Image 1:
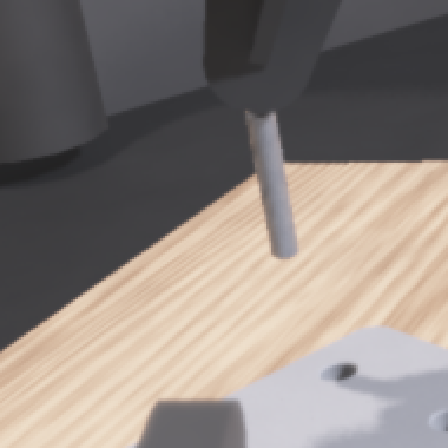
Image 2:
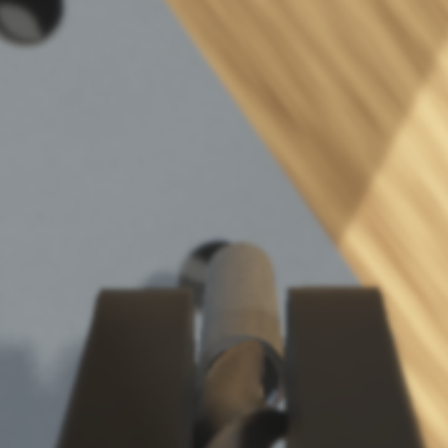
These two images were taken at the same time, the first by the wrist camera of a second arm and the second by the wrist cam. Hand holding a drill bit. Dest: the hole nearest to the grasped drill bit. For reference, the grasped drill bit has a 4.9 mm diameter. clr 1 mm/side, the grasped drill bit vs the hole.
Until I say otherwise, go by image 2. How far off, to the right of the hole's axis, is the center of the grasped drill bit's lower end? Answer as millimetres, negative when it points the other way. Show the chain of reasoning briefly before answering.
Leading end at [240, 273], hole at [219, 278]
Gap along the axis ≈ 24.5 mm
Pushed straight in, it lands at [212, 220]
Its miss has a component of 7.0 px to the left
Scale that way ≈ 10.99 px/mm
Offset = 7.0 / 10.99 = 0.6 mm
Final answer: -0.6
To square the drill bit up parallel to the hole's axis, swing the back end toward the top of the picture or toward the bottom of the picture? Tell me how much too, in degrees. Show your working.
Leading end at [240, 273]
30 mm back along its center line: [241, 399]
If it were straight, that would be at [303, 390]
The difference has a component of 8.0 px toward the bottom of the picture
At about 19.57 px/mm, that's 8.0 / 19.57 = 0.4 mm
Its back end leans asin(0.4 / 30) = 1° that way, so its leading end points toward the top of the picture
Final answer: 1° up
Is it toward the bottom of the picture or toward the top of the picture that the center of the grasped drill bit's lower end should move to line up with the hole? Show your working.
Leading end at [240, 273], hole at [219, 278]
Gap along the axis ≈ 24.5 mm
Pushed straight in, it lands at [212, 220]
Its miss has a component of 57.7 px toward the top of the picture
Scale that way ≈ 10.97 px/mm
Offset = 57.7 / 10.97 = 5.3 mm
Final answer: down
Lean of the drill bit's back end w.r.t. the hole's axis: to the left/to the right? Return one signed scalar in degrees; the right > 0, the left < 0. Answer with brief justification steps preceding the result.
Leading end at [240, 273]
30 mm back along its center line: [241, 399]
If it were straight, that would be at [303, 390]
The difference has a component of 61.2 px to the left
At about 19.64 px/mm, that's 61.2 / 19.64 = 3.1 mm
Its back end leans asin(3.1 / 30) = 6° that way, so its leading end points to the right
Final answer: -6
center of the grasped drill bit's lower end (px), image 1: [286, 254]
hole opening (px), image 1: [338, 371]
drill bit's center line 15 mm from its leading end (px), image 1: [271, 176]
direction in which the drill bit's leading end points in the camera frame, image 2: [-0.02, -0.08, 1.00]
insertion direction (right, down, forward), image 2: [-0.12, -0.06, 0.99]
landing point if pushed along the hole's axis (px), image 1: [310, 377]
